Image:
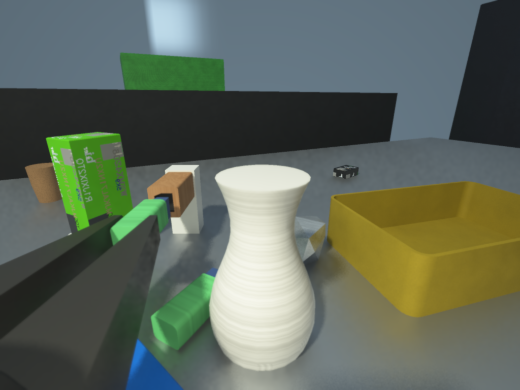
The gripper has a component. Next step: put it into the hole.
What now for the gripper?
It's lined up and straight, so guide it straight in.
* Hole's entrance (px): x=164, y=202
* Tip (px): x=160, y=206
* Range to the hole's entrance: 21.0 cm
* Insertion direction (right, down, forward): [0.01, -0.34, 0.94]
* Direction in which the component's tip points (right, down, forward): [0.01, -0.34, 0.94]
